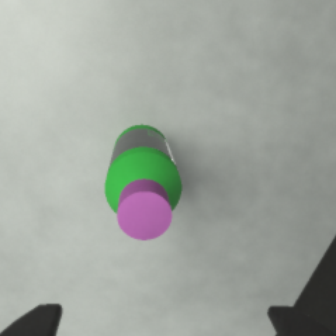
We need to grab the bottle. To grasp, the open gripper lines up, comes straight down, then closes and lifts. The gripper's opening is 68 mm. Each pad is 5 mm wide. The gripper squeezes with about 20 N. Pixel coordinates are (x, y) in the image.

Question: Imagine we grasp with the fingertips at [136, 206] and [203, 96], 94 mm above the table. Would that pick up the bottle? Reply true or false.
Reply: false
